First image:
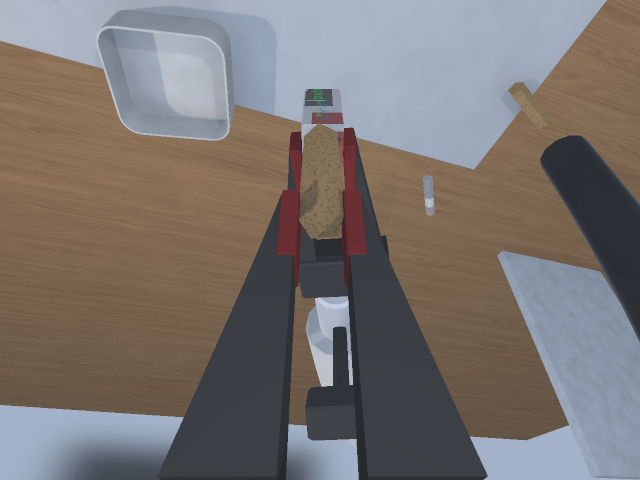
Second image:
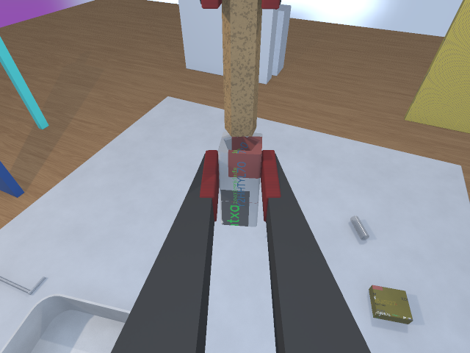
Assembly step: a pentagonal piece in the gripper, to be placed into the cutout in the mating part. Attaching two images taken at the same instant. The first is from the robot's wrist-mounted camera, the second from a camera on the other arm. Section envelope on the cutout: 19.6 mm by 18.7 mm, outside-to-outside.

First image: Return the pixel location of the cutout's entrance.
(322,144)
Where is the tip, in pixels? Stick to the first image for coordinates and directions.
(321,139)
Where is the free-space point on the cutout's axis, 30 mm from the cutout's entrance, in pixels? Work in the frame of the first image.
(323,170)
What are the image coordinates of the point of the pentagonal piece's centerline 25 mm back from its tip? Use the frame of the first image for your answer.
(321,161)
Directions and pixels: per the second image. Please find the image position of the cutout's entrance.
(241,142)
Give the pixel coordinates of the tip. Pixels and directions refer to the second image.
(240,130)
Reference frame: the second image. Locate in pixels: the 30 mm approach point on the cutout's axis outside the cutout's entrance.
(241,91)
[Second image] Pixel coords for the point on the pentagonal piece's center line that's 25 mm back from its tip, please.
(241,88)
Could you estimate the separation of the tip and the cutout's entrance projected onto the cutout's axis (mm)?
5.0
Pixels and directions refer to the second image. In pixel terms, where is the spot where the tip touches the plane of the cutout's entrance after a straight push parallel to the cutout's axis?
(240,137)
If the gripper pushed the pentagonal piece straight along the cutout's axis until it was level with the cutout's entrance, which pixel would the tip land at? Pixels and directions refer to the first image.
(321,135)
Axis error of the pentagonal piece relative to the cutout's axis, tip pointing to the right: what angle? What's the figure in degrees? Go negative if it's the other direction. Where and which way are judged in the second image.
0
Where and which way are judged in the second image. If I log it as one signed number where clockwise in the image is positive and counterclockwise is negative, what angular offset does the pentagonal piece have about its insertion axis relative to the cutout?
-8°
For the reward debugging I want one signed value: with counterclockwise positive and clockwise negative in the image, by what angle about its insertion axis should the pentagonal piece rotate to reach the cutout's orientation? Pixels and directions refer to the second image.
-8°
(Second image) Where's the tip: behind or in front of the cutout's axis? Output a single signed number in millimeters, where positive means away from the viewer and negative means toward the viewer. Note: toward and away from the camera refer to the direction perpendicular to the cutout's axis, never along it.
+5.7
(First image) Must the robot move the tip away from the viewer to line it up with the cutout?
yes
